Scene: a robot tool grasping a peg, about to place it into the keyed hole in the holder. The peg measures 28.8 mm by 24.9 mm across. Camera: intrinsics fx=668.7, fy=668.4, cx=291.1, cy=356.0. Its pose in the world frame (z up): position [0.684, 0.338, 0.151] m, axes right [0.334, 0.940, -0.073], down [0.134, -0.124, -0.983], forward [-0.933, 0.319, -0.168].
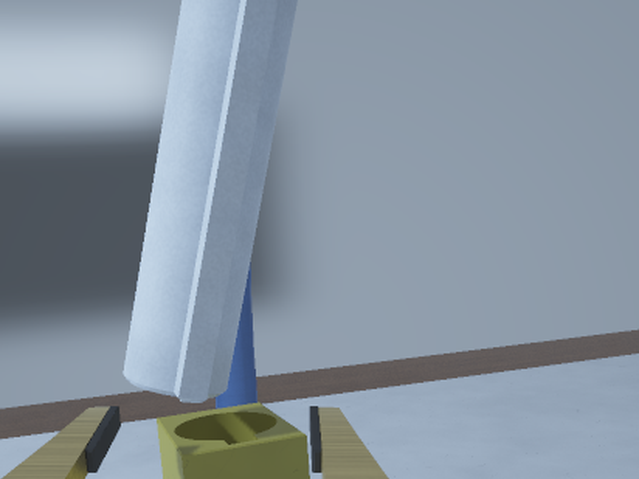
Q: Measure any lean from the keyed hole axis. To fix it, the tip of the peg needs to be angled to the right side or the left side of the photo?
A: It needs to be angled to the right side.

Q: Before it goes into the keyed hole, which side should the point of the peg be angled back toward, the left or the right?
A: It should be angled back toward the right.

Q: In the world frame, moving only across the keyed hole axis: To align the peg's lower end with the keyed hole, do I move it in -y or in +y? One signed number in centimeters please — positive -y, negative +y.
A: -1.15

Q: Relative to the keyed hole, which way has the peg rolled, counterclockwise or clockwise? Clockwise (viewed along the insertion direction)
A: Counterclockwise

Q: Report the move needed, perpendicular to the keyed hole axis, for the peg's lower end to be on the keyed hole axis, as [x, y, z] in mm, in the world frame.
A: [0.4, 11.5, 0.0]

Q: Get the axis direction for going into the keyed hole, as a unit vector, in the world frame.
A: [0.00, 0.00, -1.00]

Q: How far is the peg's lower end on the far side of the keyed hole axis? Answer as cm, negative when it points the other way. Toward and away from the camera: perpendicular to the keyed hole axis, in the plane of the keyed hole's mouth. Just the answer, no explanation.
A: -0.18

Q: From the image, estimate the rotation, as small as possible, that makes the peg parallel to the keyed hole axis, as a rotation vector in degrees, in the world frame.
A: [15, -4, 0]

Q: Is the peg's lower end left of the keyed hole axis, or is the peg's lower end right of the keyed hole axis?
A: Left

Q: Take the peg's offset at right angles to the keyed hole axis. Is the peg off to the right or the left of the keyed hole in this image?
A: The left

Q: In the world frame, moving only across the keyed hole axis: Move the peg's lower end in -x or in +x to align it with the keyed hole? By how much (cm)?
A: +x, 0.04 cm

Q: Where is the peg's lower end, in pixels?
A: (175, 385)

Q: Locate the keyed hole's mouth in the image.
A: (225, 425)

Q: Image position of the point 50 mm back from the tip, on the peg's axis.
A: (210, 175)

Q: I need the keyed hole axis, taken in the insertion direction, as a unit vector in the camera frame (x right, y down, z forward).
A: [0.07, 0.98, 0.17]

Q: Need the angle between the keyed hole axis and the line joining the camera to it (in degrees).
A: 75.0°

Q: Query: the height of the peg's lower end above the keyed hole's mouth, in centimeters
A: 1.18 cm

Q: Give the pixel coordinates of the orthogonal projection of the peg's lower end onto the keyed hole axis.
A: (221, 379)

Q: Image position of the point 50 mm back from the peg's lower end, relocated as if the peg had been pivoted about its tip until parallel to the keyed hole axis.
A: (152, 172)

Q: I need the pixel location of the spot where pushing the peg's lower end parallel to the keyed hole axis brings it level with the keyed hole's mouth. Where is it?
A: (179, 432)

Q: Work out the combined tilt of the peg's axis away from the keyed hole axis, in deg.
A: 15.2°
